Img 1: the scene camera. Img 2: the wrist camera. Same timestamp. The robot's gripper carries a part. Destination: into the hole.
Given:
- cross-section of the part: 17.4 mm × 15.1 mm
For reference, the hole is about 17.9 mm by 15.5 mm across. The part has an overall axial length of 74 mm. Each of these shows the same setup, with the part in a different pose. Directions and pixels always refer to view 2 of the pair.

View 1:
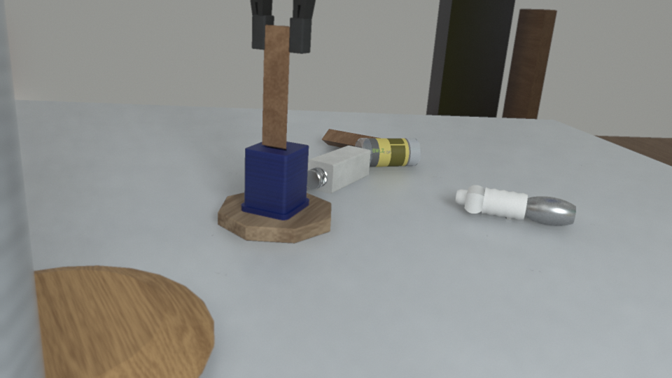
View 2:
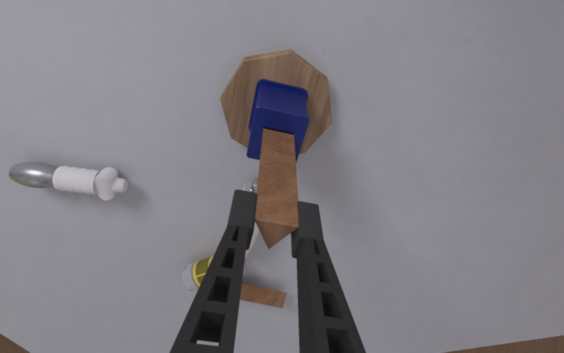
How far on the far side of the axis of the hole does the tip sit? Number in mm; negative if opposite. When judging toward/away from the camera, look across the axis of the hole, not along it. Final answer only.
0.0

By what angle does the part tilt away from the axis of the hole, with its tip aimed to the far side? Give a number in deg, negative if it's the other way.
0

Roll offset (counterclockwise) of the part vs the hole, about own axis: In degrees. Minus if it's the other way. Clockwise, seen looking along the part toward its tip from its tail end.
0
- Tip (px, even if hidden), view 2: (276, 139)
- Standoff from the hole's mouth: 0.8 mm

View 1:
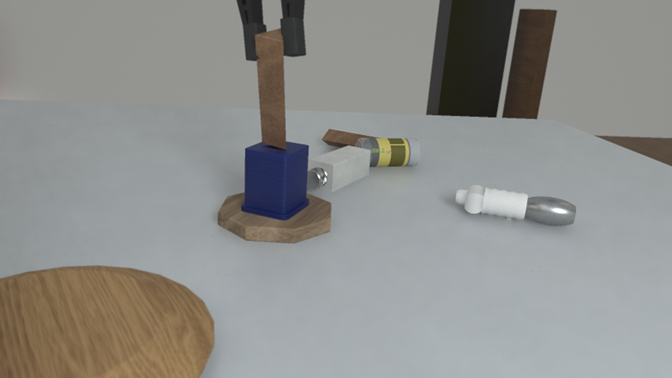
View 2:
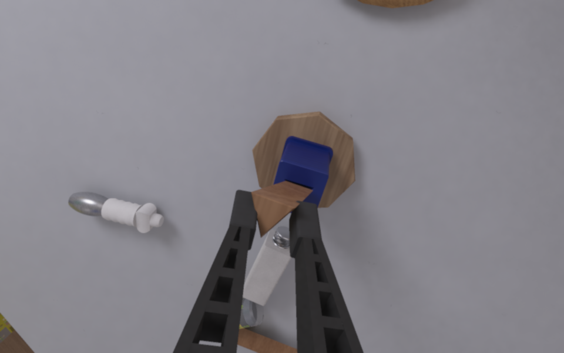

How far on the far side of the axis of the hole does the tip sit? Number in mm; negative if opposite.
0.0

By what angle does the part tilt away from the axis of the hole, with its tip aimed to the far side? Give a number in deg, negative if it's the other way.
22

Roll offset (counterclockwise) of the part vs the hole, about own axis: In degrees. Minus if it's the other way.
0
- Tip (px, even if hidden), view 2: (296, 193)
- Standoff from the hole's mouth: 2.8 mm

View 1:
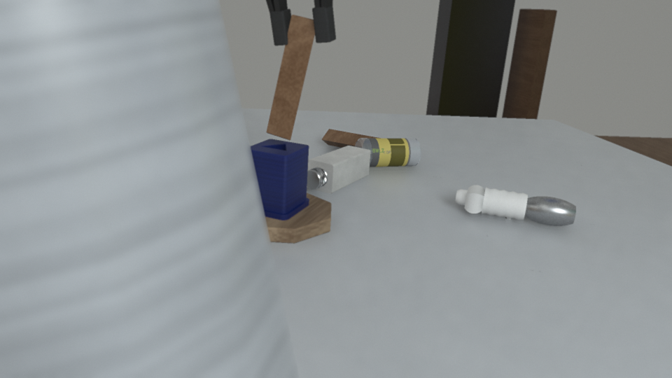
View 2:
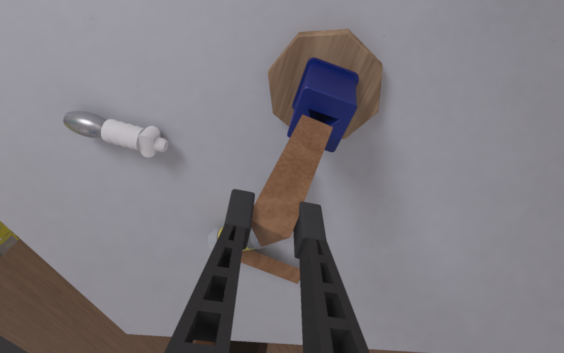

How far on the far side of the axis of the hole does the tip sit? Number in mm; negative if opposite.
-0.4

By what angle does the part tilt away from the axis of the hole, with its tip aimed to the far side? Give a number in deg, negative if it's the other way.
-6

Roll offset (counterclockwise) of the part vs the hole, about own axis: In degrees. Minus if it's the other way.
1
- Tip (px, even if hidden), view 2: (314, 127)
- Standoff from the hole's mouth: 7.2 mm

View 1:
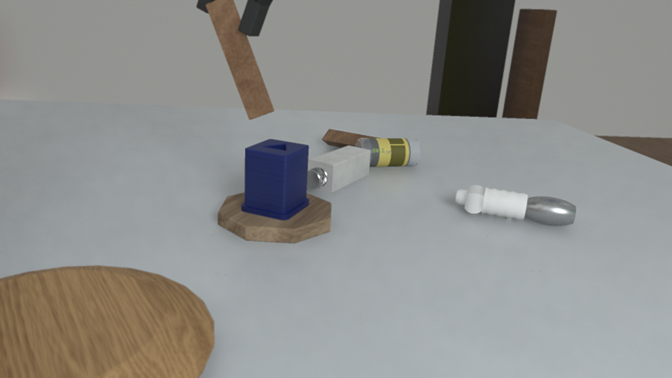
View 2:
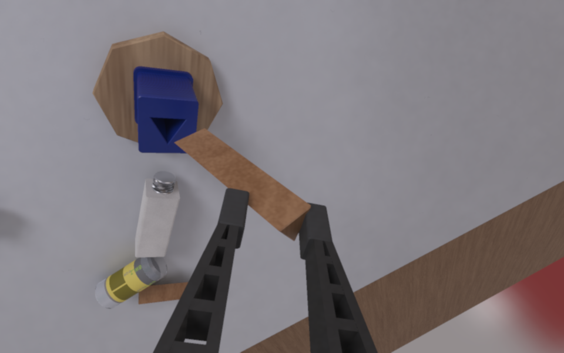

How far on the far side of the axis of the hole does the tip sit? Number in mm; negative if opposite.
0.3

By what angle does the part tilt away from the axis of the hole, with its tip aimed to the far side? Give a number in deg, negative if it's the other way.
-4

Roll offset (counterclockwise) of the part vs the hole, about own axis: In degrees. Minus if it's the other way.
16
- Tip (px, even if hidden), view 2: (191, 142)
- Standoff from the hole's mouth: 19.6 mm
